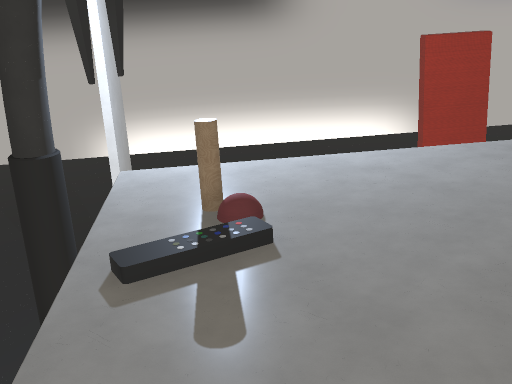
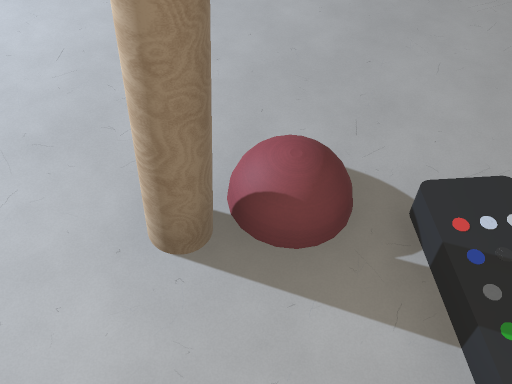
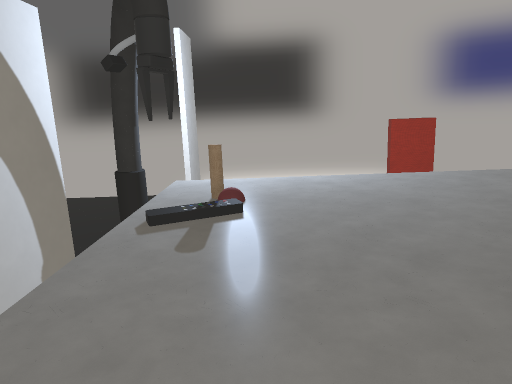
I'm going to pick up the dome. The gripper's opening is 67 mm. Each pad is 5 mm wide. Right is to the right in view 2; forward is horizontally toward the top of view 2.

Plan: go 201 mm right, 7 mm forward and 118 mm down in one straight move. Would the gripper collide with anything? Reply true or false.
false
